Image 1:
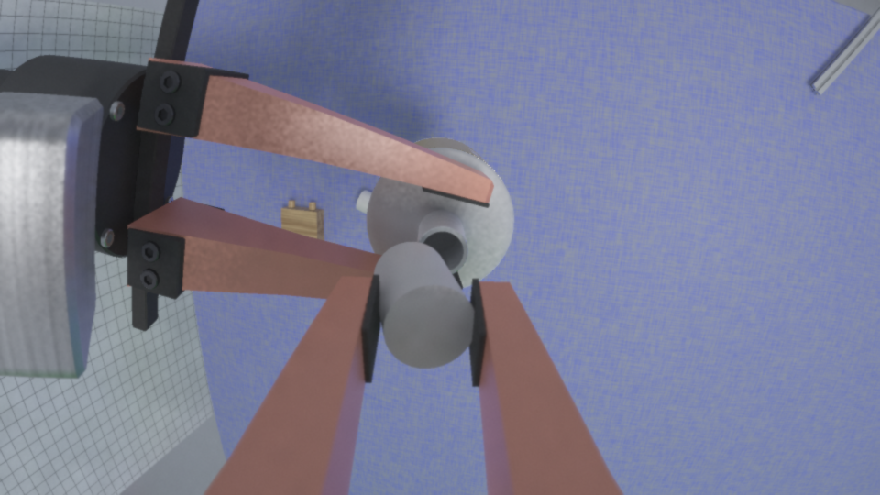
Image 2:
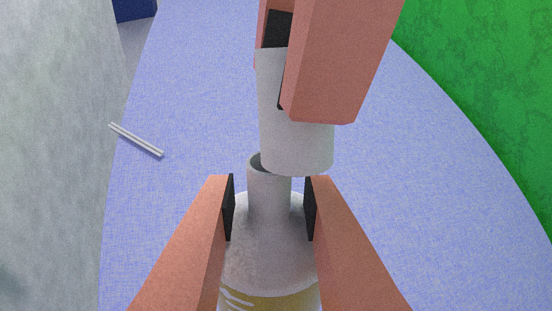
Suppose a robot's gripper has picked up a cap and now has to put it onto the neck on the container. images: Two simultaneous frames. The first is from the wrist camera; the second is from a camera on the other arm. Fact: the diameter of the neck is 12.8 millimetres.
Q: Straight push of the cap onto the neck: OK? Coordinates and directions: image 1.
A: Not yet. Tilt the cap's tail end 11° to the left, pivoting on its leading end. Move the cap 7.6 mm to the right and 5.2 mm toward the viewer. Then slide it straight on.
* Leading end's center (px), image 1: (410, 276)
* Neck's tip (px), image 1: (442, 251)
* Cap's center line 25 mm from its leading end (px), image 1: (428, 323)
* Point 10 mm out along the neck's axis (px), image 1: (443, 265)
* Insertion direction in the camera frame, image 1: [0.01, -0.31, 0.95]
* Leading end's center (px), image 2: (297, 161)
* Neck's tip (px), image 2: (269, 161)
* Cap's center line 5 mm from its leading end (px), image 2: (296, 142)
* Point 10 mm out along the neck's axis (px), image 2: (269, 128)
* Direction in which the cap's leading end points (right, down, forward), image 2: [0.05, 0.92, 0.38]
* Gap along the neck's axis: 4.1 mm
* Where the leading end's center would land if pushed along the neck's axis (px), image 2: (296, 175)
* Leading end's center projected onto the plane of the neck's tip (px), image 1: (410, 270)
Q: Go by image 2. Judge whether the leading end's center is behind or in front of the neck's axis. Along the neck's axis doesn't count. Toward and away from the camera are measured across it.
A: In front
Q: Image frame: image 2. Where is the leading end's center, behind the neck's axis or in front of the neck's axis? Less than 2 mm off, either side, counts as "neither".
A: In front
